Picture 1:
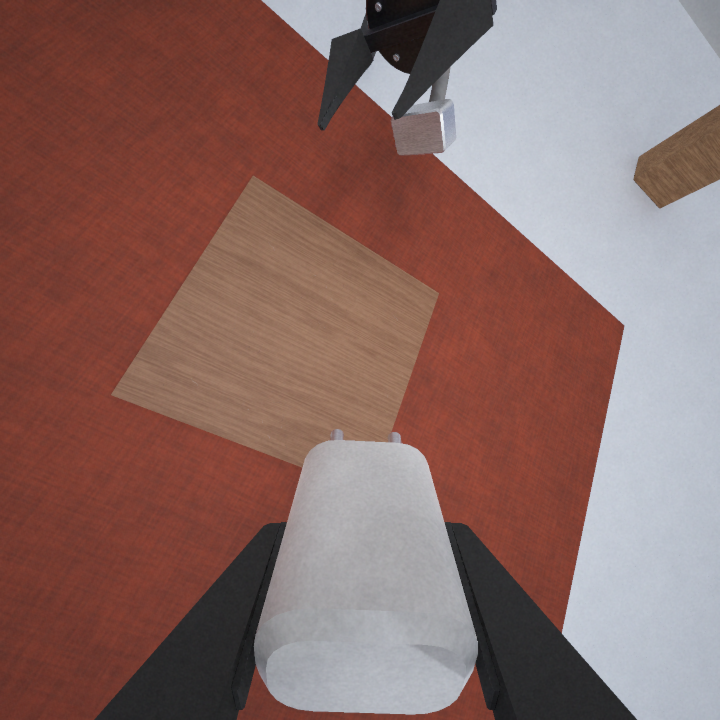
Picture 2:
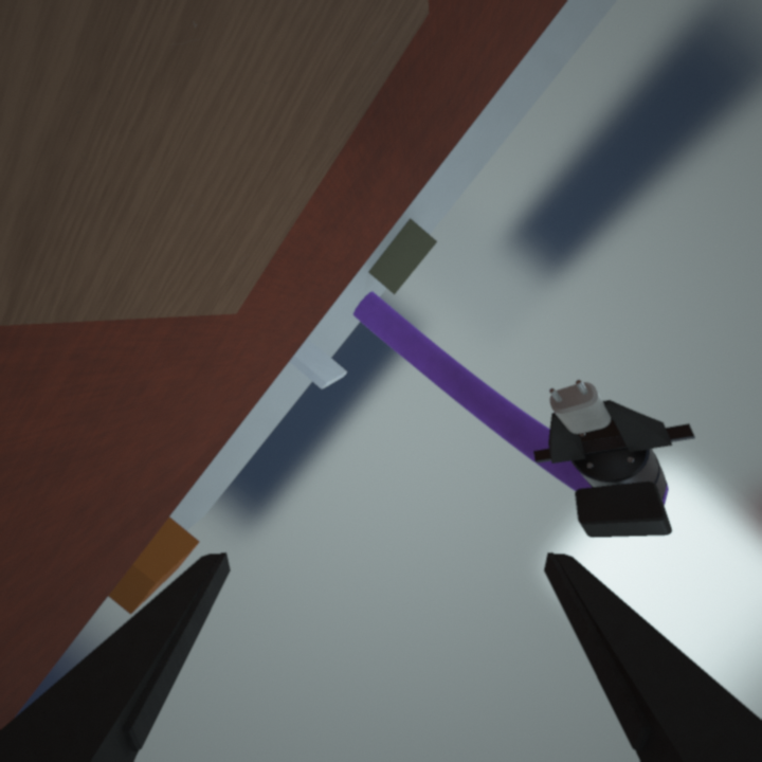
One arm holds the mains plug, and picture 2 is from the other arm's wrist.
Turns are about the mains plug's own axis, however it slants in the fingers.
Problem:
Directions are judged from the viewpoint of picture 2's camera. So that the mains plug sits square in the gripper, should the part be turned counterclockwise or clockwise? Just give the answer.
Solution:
Clockwise
